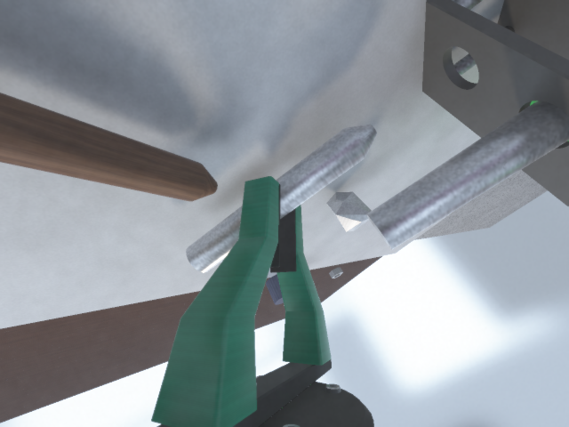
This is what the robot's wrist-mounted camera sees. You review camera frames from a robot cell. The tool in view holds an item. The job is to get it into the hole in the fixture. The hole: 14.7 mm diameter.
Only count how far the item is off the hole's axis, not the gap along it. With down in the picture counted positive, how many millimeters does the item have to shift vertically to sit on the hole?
0.8 mm
